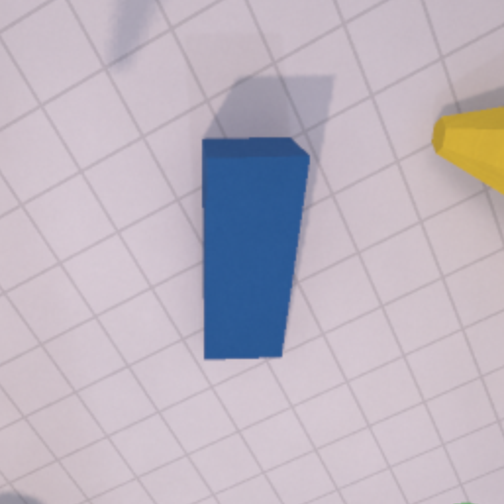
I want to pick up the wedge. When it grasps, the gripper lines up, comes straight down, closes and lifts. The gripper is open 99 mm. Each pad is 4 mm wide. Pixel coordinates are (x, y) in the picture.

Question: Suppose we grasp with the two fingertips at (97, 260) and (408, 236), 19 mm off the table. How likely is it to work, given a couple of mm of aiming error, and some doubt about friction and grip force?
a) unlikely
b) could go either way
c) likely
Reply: b
